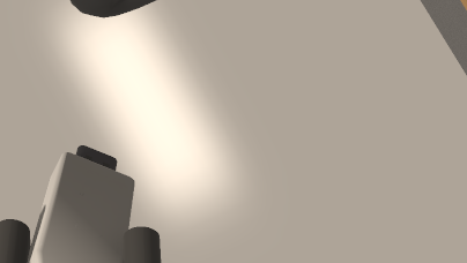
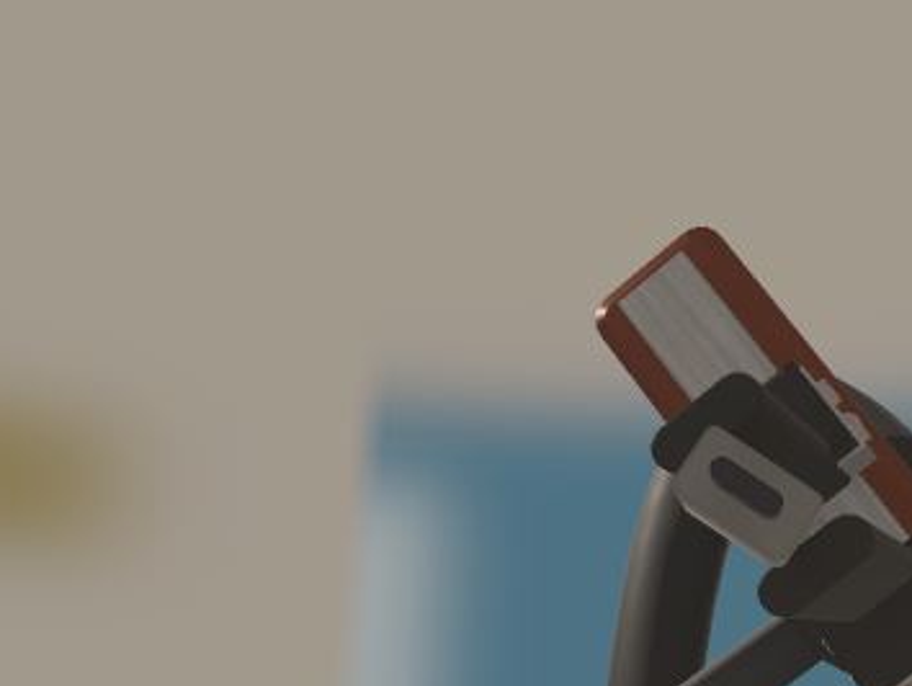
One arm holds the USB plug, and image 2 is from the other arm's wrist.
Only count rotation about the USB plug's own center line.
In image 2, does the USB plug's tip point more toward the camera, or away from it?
toward

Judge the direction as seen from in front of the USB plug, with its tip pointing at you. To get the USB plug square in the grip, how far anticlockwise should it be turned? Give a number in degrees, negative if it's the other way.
-19
